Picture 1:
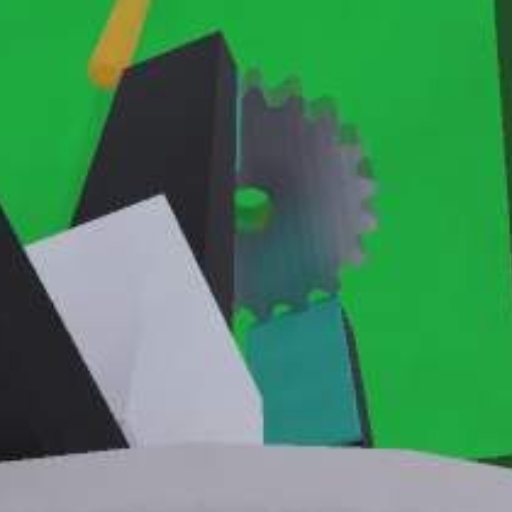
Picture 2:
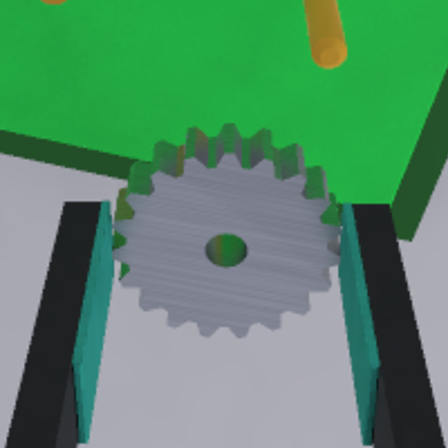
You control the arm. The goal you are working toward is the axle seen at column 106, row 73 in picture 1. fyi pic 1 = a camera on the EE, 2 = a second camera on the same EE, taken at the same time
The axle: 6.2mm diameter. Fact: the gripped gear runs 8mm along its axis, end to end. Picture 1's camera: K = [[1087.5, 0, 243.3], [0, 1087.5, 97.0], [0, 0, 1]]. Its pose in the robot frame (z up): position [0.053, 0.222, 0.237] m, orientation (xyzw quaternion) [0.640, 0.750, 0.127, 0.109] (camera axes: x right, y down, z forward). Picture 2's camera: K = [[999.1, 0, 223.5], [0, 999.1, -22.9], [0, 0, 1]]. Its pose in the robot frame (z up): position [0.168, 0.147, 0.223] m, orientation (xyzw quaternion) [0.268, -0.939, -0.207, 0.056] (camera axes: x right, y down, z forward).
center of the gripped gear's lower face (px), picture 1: x=248, y=186
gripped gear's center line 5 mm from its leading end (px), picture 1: x=248, y=200
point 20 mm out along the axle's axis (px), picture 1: x=89, y=117
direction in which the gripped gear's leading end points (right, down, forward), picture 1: [0.00, -0.33, 0.94]
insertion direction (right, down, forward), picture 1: [0.00, -0.33, 0.94]
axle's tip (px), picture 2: x=330, y=56
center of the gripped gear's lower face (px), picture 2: x=226, y=216
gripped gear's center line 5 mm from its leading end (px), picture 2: x=226, y=237
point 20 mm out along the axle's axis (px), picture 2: x=341, y=121
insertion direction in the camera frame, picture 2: [0.01, -0.42, 0.91]
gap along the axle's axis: 22 mm
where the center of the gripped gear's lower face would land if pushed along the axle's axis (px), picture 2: x=226, y=139
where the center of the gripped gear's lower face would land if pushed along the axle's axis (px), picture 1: x=248, y=131
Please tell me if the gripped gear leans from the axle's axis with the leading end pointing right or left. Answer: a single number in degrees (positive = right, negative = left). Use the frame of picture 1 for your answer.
0
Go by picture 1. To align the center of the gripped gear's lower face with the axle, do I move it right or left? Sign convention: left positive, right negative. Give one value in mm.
+24
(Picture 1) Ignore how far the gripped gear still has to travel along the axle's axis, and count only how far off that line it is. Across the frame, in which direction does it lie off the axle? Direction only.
right
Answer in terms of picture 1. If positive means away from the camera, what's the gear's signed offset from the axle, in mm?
+6 mm
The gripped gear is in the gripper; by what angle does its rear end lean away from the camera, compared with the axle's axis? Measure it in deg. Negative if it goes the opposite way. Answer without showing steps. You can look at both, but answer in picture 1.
0
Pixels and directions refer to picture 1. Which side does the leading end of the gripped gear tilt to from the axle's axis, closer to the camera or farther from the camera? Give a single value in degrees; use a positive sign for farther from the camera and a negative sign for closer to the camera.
0
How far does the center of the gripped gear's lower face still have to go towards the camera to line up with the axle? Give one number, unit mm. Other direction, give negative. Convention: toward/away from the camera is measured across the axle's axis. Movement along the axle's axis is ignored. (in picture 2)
+15
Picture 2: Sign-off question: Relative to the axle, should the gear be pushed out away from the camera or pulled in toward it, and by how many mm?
In toward the camera, 15 mm
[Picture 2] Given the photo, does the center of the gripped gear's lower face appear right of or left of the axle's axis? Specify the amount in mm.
left, 19 mm
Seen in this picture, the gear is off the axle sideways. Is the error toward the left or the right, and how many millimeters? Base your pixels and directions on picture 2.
Toward the left, 19 mm
